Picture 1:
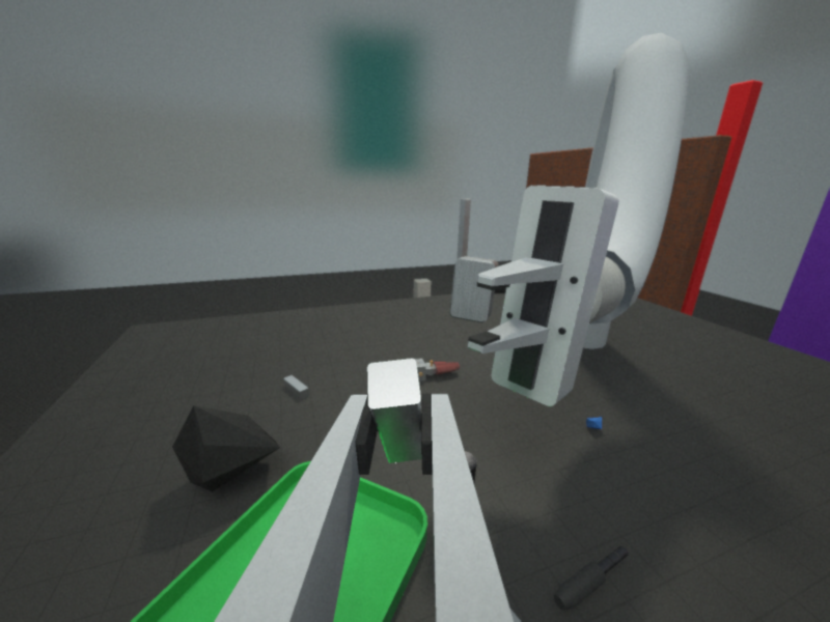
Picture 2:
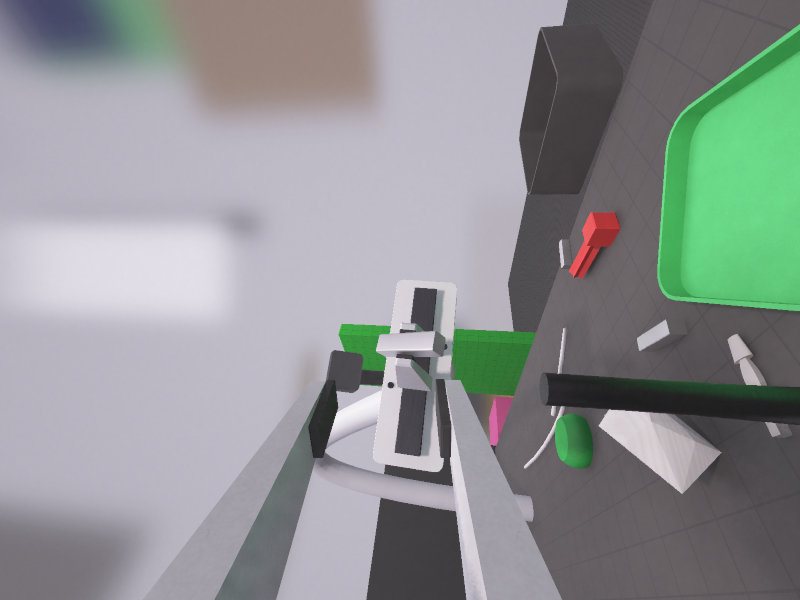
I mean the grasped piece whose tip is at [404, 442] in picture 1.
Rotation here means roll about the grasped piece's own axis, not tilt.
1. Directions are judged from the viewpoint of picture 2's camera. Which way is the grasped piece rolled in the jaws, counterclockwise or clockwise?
clockwise
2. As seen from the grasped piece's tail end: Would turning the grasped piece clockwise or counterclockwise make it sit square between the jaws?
clockwise
